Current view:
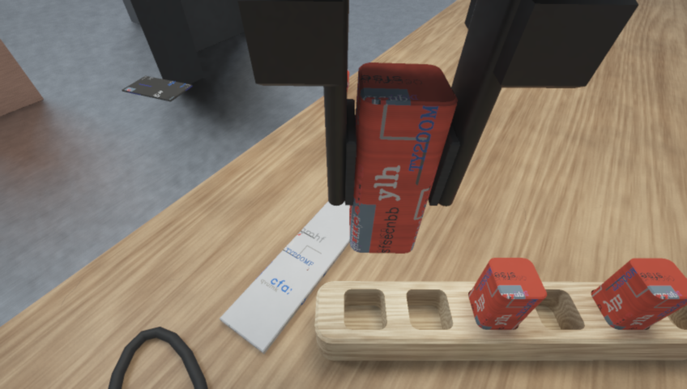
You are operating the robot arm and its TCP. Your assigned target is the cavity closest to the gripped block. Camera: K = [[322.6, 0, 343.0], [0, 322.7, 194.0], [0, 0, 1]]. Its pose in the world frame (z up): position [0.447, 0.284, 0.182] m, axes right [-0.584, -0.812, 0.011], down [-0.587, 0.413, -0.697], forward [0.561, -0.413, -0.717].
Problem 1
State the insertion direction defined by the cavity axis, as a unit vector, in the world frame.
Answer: [0.00, 0.00, -1.00]
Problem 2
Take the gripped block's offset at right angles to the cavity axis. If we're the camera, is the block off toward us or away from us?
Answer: toward us
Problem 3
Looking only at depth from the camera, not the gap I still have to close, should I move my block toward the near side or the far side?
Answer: Toward the far side.
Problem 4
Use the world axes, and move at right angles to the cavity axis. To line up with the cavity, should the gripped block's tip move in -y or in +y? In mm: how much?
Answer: -y, 3 mm
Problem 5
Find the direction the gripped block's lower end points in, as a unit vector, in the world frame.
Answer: [-0.01, 0.04, -1.00]
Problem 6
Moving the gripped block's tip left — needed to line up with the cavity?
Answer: yes
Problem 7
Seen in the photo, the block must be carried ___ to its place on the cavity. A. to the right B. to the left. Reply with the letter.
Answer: B
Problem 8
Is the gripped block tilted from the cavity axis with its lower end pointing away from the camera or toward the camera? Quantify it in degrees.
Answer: toward, 2.1°
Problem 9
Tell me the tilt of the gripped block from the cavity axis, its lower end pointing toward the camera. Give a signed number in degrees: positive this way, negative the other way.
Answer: 2.1
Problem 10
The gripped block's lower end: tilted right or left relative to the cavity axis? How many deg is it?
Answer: left, 0.9°
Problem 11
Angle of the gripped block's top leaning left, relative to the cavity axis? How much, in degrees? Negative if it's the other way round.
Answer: -0.9
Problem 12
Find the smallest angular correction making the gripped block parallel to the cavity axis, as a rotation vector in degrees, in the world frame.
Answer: [-2, -1, 0]
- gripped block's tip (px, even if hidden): [379, 229]
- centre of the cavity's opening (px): [364, 308]
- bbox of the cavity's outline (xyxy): [343, 289, 388, 329]
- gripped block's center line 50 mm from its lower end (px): [404, 82]
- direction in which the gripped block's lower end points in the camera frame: [-0.03, 0.72, 0.69]
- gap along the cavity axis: 73 mm
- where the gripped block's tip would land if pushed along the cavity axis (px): [366, 321]
